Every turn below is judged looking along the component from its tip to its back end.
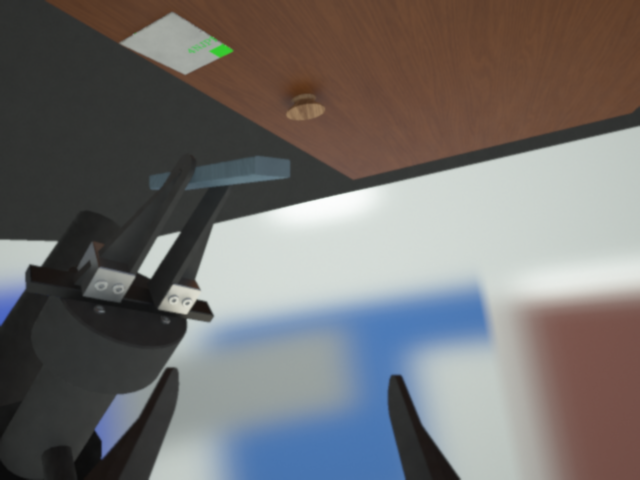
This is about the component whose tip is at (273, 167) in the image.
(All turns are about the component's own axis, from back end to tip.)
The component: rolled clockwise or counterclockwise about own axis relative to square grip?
Counterclockwise
